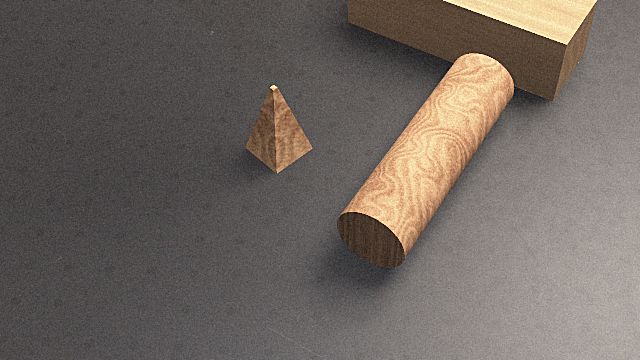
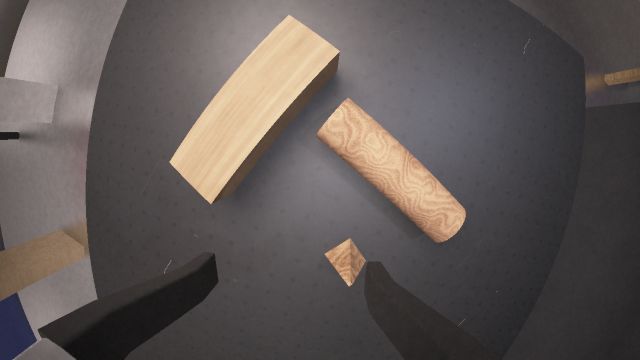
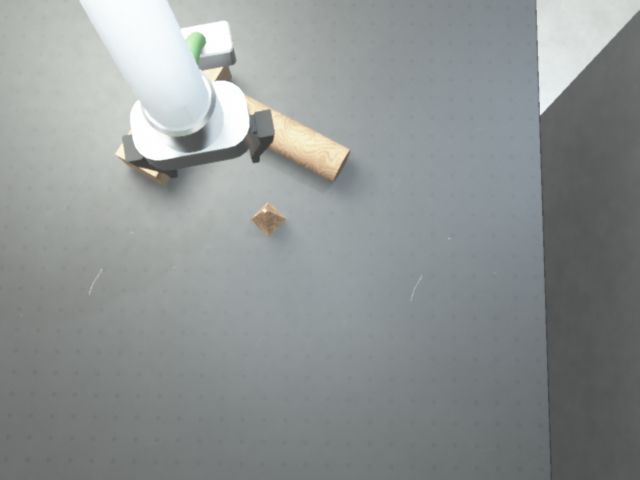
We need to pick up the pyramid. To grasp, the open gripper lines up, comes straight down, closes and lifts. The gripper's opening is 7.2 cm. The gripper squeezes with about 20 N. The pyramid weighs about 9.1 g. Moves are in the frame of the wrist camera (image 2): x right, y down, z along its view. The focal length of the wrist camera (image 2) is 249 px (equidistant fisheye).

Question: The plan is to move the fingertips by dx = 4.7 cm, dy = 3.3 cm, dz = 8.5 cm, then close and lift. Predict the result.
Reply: It's held firmly, and lifts cleanly.

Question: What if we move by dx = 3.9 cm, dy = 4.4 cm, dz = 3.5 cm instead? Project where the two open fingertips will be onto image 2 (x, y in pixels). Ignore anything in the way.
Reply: [301, 314] and [409, 312]

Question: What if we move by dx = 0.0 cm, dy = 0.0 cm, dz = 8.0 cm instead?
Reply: [255, 234] and [347, 238]
